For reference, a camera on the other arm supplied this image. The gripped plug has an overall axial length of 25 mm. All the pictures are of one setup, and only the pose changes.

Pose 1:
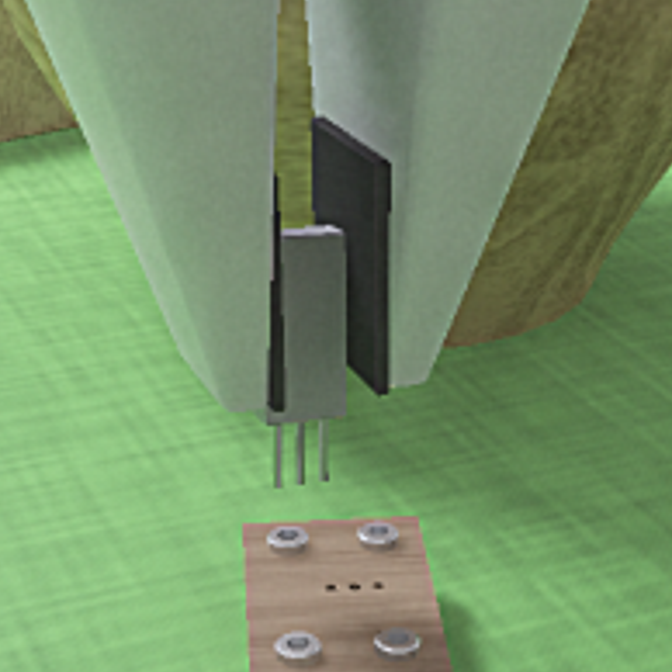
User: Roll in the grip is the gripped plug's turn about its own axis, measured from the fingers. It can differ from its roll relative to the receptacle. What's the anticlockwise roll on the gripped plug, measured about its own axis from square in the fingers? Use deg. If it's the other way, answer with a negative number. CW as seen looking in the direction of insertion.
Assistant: 2
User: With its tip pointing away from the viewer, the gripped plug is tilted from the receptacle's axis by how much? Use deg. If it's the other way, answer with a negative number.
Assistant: -8
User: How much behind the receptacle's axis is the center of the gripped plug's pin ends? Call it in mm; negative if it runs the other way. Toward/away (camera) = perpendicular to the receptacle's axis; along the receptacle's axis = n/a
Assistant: 2.1

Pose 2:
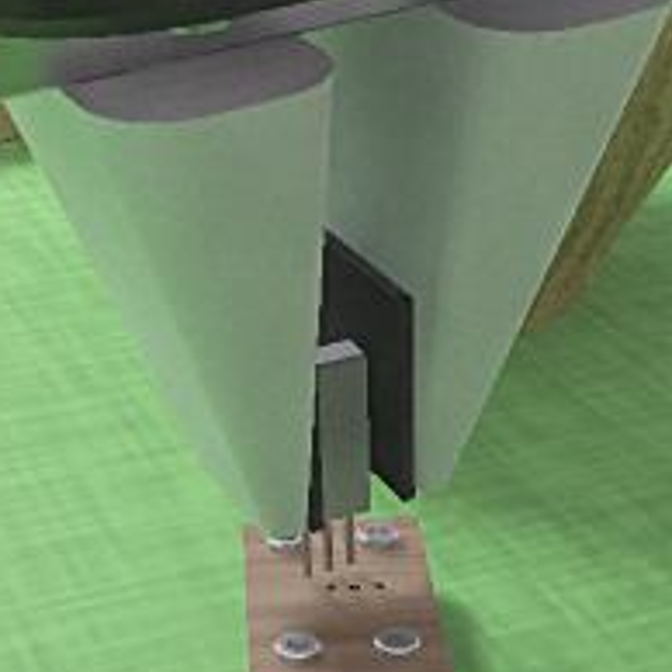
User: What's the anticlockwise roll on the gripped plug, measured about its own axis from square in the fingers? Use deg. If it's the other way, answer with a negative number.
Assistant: -5
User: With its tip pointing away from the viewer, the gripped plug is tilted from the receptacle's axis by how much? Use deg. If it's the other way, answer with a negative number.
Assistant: 5
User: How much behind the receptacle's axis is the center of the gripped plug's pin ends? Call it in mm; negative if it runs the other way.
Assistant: 1.7

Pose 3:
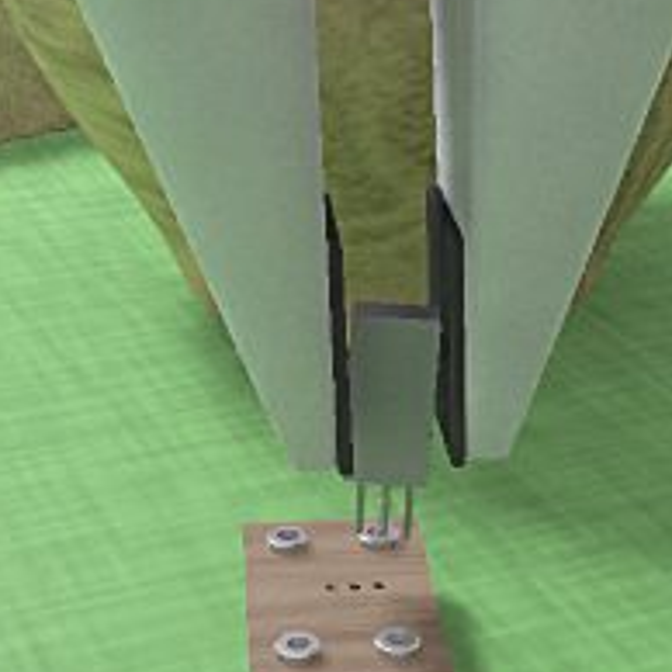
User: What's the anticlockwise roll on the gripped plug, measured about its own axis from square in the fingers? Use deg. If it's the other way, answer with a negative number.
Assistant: -10
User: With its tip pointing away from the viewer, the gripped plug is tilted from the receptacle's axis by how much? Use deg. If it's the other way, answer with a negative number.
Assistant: 4
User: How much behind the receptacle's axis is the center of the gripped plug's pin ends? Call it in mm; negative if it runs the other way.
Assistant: 1.4
